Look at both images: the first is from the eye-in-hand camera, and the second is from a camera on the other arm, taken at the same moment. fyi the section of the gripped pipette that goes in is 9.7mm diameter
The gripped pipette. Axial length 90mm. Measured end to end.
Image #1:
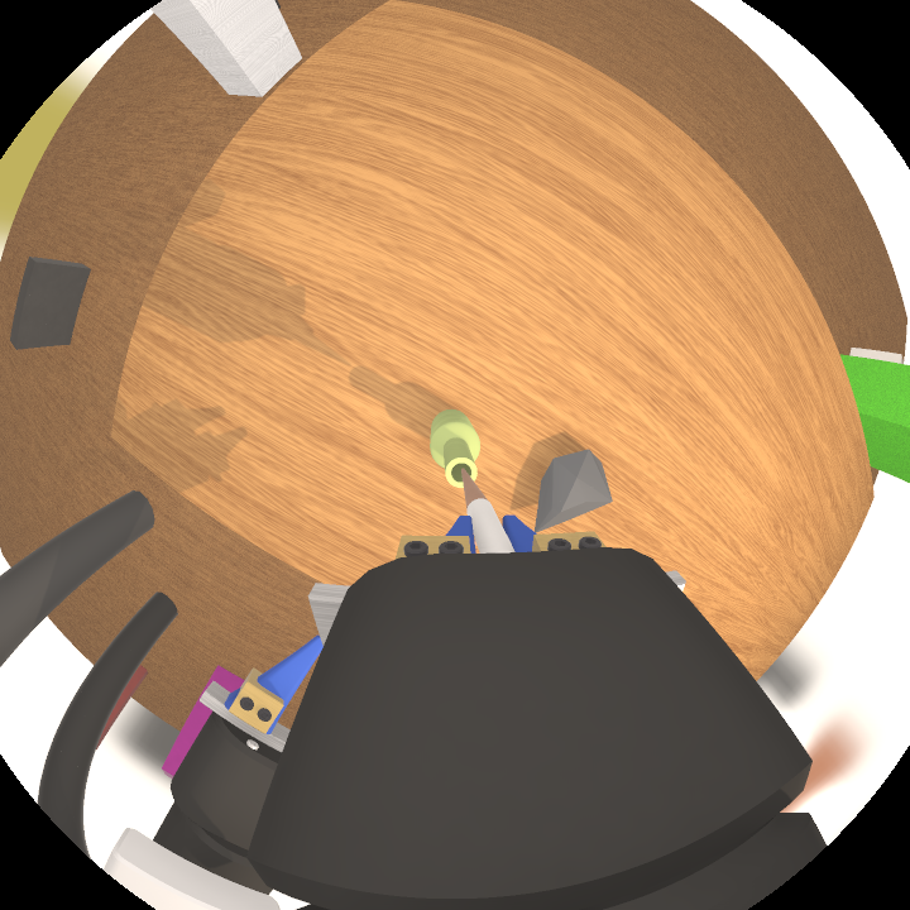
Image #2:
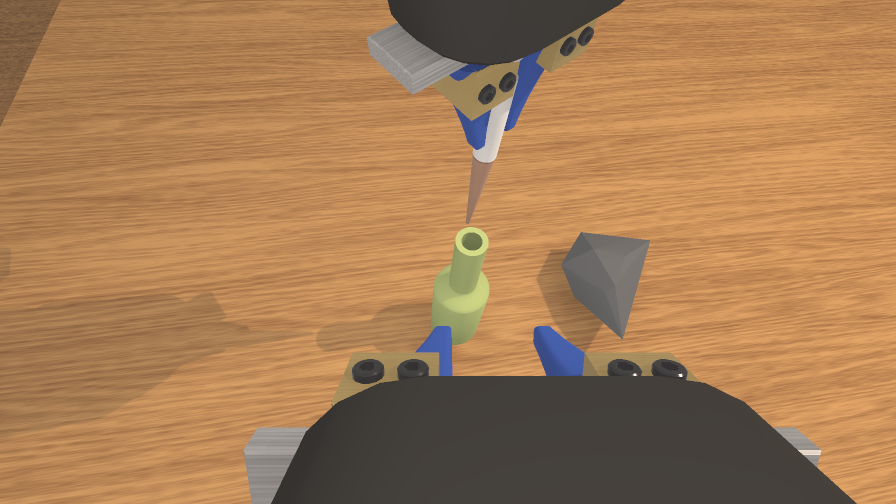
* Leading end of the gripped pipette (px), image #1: [463, 470]
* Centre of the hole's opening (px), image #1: [461, 472]
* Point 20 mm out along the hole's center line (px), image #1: [464, 485]
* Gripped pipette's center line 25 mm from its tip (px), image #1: [470, 486]
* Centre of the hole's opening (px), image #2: [472, 241]
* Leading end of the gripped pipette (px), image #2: [467, 222]
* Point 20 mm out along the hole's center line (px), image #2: [476, 221]
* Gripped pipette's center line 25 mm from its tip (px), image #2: [475, 192]
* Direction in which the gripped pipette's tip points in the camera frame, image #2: [-0.10, 0.51, 0.85]
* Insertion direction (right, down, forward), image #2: [-0.06, 0.48, 0.87]
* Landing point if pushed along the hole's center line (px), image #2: [465, 234]
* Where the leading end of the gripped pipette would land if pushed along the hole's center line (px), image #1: [461, 463]

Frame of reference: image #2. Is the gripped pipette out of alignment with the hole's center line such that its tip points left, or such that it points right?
Left

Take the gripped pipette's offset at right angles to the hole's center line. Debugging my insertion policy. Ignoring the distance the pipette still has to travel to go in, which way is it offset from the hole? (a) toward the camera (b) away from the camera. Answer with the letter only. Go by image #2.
b

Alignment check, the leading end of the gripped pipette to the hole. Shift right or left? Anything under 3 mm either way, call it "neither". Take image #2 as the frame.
Right

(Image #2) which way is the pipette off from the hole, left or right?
left

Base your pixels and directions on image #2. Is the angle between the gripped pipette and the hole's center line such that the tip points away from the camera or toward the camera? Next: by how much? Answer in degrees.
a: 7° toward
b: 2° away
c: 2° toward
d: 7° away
c
